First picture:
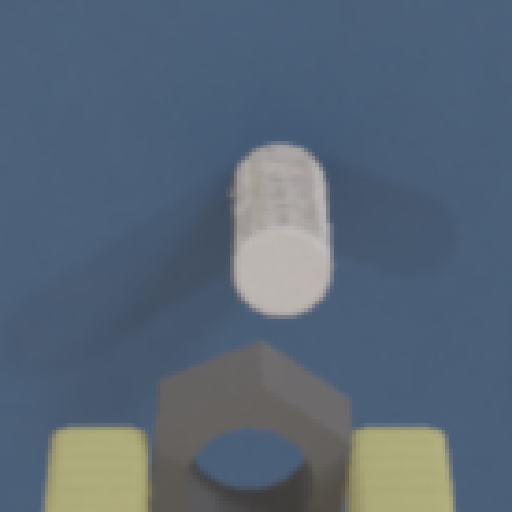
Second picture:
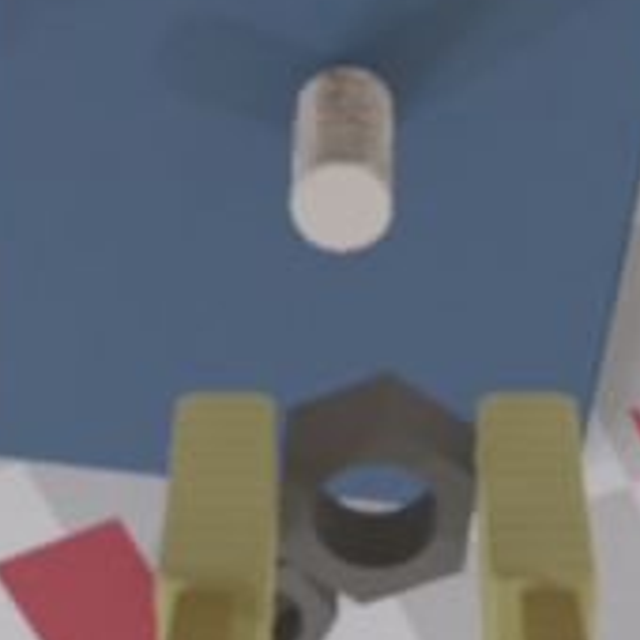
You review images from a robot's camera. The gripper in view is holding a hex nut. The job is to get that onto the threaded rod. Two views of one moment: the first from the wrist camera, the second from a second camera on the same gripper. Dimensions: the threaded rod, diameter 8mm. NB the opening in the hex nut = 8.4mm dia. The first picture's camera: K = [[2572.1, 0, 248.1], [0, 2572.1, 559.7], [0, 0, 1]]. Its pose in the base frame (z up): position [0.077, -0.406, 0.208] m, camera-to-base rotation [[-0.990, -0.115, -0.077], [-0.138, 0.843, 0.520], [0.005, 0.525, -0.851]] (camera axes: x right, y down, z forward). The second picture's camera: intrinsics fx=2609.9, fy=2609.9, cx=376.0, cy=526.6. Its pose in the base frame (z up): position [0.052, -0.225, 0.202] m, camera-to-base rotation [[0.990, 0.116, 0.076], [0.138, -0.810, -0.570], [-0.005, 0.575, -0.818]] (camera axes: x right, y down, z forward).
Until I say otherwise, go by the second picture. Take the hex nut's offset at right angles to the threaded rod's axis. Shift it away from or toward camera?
Toward
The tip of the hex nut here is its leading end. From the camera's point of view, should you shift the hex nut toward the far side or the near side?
The near side
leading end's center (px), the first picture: [249, 435]
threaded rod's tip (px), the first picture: [282, 273]
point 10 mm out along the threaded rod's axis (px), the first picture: [284, 330]
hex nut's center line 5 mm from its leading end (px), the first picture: [249, 471]
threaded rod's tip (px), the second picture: [341, 207]
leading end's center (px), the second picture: [376, 460]
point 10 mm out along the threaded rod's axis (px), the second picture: [339, 271]
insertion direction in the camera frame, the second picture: [0.00, -0.58, 0.82]
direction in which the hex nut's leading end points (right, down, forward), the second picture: [0.00, -0.58, 0.82]
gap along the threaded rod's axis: 31.2 mm
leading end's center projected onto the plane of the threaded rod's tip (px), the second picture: [377, 238]
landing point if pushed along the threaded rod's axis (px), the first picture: [247, 242]
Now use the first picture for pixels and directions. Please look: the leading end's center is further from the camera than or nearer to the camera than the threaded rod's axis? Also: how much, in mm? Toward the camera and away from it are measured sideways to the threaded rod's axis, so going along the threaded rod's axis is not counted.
2.7 mm nearer
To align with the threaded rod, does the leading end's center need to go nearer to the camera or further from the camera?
further
